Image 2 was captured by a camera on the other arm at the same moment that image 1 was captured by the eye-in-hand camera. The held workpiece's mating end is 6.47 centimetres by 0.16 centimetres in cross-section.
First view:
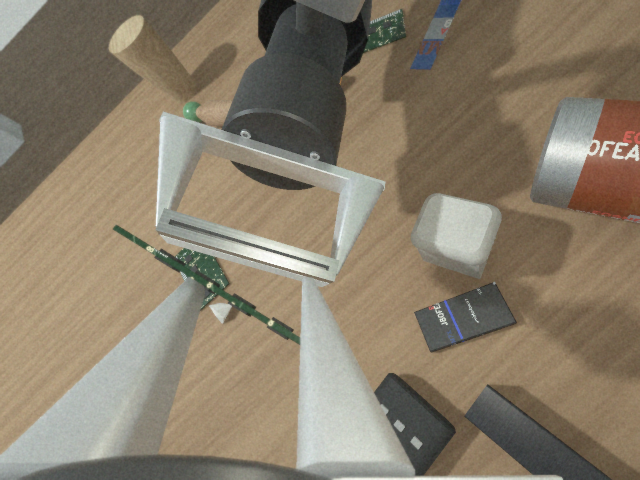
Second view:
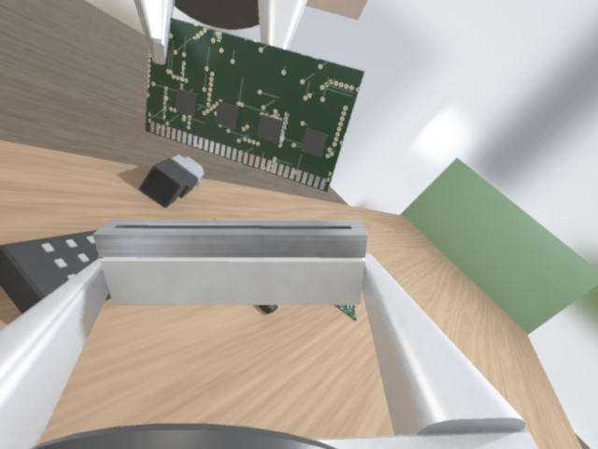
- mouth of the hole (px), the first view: (251, 245)
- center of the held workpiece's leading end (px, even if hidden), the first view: (242, 304)
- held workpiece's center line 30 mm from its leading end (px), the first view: (217, 290)
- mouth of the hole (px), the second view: (234, 227)
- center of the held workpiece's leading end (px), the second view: (233, 160)
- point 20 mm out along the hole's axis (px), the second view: (228, 155)
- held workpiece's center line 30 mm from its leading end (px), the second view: (250, 59)
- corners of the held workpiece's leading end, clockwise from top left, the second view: (148, 132), (151, 131), (324, 190), (323, 191)
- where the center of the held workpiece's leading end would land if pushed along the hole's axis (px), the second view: (236, 196)
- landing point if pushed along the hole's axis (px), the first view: (241, 306)

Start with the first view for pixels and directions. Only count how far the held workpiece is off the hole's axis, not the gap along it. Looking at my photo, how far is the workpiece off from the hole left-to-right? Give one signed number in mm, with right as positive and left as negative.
-2.8 mm

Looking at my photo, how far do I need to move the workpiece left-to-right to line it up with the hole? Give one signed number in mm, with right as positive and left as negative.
+2.8 mm

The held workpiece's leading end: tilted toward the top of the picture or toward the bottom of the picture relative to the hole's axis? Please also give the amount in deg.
down, 4 degrees

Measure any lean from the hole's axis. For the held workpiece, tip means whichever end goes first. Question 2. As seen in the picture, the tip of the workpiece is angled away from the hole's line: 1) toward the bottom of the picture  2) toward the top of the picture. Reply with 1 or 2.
1

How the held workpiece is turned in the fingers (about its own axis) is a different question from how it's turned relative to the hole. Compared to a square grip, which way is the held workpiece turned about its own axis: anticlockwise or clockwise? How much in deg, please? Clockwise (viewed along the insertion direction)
clockwise, 30 degrees

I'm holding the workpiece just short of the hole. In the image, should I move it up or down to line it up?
up

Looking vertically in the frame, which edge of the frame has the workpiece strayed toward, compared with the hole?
The bottom edge

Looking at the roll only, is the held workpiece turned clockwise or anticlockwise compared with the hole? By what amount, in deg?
clockwise, 17 degrees

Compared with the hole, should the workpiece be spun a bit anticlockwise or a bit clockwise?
anticlockwise

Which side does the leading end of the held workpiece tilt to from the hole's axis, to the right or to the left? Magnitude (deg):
right, 13 degrees

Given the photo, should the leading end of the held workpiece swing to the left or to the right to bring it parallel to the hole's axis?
left

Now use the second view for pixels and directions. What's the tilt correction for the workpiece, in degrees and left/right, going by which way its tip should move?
13° right

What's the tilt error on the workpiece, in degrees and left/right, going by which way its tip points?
13° left
